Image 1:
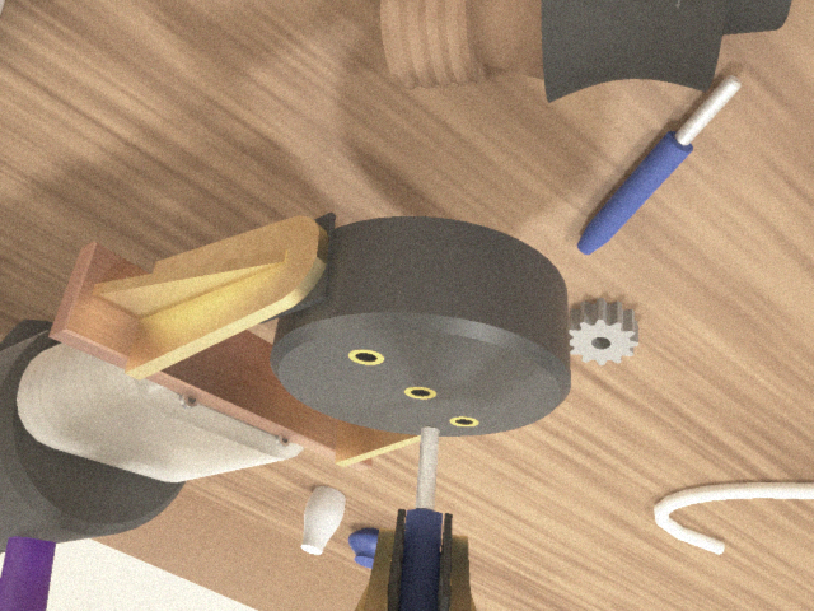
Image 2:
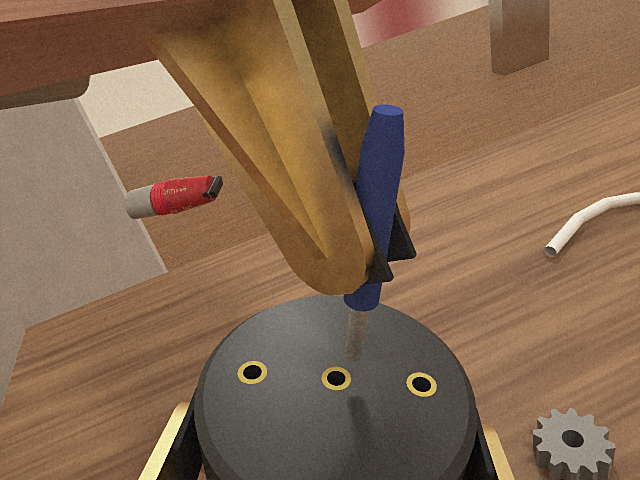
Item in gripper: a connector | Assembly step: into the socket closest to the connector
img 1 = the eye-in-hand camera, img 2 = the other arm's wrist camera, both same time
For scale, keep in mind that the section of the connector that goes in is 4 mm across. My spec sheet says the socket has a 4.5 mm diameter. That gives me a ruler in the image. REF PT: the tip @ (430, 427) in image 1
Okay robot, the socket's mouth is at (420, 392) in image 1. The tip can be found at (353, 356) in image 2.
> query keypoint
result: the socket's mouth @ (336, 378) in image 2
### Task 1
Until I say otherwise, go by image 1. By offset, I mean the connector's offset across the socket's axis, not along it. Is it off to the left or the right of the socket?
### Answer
right
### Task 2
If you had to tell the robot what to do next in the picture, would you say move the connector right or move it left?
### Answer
I'd say move it left.
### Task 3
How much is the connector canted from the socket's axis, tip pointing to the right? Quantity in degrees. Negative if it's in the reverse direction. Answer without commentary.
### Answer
0
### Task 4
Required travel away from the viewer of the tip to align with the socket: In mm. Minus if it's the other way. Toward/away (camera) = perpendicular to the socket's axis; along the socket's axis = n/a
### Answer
-2.5
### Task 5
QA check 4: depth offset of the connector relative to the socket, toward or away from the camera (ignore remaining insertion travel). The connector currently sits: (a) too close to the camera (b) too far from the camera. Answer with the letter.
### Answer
b
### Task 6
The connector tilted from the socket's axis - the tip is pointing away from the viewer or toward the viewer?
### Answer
Toward
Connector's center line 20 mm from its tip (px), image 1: (423, 522)
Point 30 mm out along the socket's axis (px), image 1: (408, 535)
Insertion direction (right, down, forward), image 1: [0.09, -0.87, 0.48]
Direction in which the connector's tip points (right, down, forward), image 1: [0.08, -0.89, 0.45]
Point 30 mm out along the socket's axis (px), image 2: (342, 280)
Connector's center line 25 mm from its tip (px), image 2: (364, 273)
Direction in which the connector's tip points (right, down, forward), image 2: [-0.06, 0.82, 0.58]
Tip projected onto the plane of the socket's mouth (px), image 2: (351, 376)
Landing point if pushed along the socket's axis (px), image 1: (432, 397)
